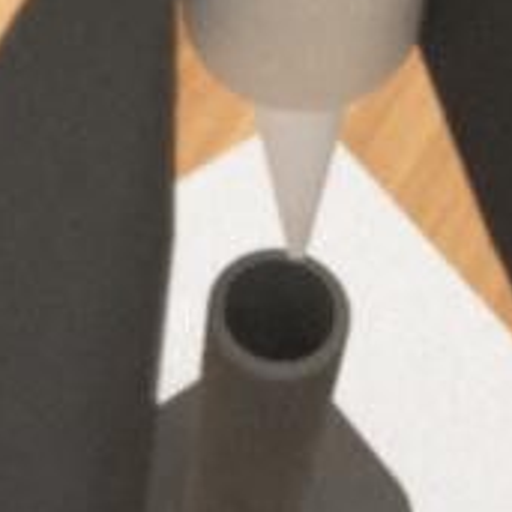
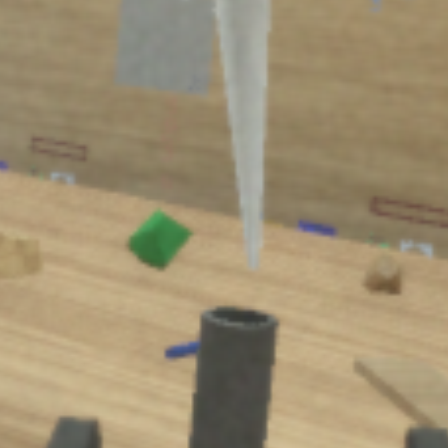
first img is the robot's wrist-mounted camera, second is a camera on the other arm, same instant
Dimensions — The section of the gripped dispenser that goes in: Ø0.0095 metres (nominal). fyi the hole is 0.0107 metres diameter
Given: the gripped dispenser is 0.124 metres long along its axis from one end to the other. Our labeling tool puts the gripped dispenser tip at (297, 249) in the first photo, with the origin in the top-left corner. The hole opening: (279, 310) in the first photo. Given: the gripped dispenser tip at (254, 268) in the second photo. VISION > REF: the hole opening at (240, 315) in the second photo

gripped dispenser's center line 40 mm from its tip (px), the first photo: (300, 57)
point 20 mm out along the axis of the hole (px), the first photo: (297, 203)
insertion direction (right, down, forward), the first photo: [-0.02, 0.60, 0.80]
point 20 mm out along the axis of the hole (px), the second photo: (251, 203)
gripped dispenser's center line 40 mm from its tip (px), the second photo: (243, 37)
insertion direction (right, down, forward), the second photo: [-0.10, 0.98, 0.16]
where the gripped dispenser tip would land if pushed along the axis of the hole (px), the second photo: (249, 318)
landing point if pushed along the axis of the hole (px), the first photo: (289, 294)
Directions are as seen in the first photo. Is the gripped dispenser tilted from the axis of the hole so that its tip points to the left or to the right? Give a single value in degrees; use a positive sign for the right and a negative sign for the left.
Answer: +3
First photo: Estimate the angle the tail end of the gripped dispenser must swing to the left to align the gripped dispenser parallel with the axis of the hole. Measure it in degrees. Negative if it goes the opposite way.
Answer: -3
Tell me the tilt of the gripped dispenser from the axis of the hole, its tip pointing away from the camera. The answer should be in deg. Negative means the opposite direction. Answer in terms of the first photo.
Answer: +9
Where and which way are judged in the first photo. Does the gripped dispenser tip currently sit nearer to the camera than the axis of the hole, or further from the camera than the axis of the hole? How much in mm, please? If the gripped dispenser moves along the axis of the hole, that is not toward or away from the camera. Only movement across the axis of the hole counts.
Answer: further, 1.8 mm
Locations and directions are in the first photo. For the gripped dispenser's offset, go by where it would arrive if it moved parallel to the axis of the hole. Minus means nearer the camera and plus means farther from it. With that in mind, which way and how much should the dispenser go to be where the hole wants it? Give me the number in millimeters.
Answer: -1.8 mm
